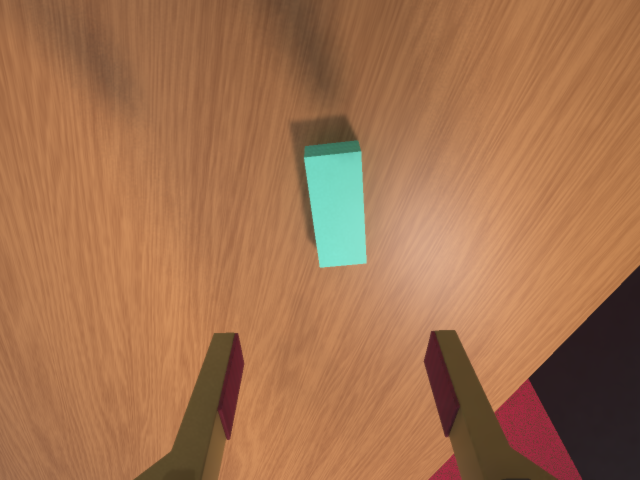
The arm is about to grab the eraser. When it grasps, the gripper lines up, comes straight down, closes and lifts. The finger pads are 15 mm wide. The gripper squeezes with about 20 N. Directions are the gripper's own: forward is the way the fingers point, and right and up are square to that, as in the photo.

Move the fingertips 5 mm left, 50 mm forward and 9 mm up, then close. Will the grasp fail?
Yes
